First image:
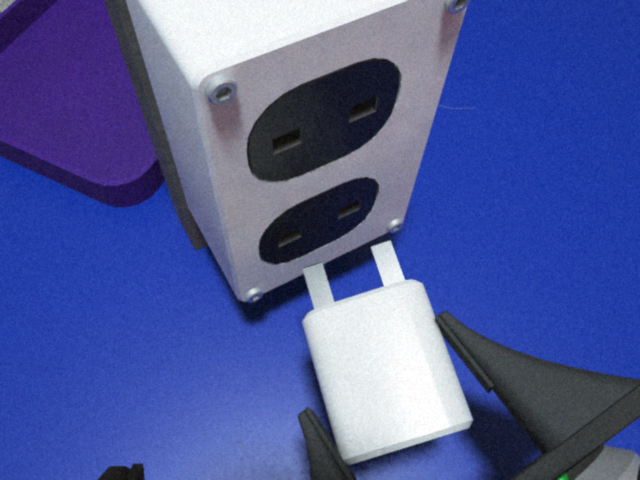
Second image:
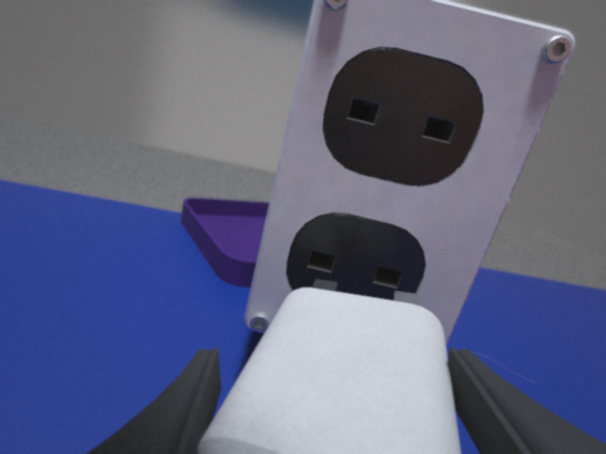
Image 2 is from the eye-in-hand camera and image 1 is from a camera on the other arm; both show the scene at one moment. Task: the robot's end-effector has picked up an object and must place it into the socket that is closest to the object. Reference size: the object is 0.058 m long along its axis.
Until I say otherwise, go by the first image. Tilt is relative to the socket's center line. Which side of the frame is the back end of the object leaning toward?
Left

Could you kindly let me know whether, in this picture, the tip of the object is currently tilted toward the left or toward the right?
The tip is tilted toward the right.

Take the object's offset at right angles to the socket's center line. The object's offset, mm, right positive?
1 mm

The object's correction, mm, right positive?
-1 mm

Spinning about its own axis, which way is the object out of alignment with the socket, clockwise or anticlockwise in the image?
It's out anticlockwise.

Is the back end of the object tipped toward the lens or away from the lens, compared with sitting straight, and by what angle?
Away from the lens, 2°

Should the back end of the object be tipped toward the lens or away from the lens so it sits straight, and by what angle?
Toward the lens, 2°
